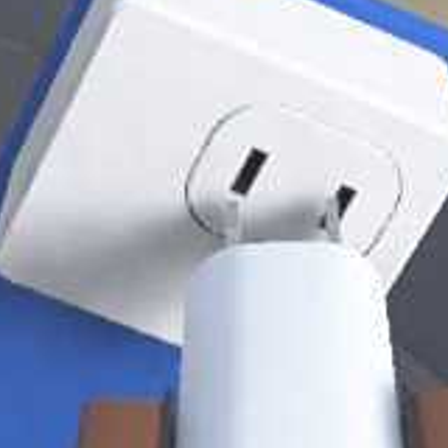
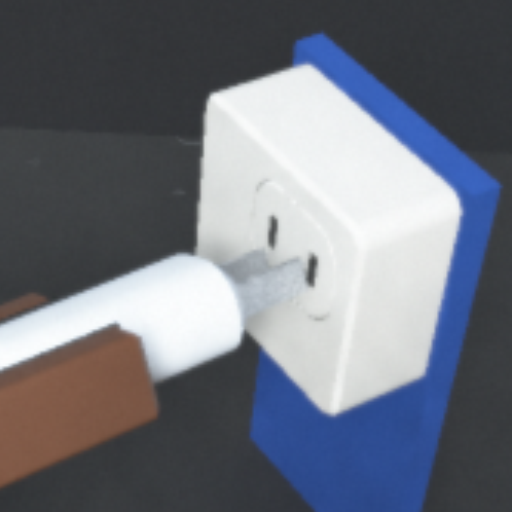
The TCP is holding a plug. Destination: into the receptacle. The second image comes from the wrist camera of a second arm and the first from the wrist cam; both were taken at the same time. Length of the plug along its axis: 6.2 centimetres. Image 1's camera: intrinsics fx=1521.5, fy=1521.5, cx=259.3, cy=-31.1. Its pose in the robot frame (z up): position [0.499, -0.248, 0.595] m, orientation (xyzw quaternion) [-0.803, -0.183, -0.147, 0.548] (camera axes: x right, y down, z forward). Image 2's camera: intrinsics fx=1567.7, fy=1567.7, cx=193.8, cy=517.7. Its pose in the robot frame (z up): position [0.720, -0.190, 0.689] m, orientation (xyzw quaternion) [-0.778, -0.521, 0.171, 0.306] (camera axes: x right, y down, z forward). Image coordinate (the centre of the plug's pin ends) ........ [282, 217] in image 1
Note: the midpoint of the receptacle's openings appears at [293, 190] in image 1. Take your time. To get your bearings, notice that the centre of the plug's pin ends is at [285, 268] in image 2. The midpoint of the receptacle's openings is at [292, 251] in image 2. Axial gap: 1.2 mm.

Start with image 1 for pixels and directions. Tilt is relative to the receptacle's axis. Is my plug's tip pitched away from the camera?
No.
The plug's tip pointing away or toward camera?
toward
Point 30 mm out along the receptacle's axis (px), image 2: [153, 303]
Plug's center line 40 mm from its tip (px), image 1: [288, 434]
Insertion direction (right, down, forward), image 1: [-0.01, -0.40, 0.92]
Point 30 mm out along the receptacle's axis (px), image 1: [300, 334]
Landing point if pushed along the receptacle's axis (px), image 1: [282, 212]
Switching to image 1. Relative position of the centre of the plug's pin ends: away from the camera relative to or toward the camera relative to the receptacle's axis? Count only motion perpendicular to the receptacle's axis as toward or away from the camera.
Away
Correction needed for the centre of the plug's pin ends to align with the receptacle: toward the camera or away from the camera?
Toward
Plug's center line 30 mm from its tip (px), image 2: [148, 325]
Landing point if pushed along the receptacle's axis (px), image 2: [290, 266]
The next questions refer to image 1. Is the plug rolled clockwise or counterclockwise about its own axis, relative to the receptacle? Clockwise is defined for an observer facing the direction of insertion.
Counterclockwise
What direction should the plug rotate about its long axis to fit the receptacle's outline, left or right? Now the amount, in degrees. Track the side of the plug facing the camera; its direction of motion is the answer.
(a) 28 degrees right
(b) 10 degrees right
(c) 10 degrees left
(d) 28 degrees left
a
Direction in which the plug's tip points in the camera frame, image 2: [0.84, -0.40, 0.37]
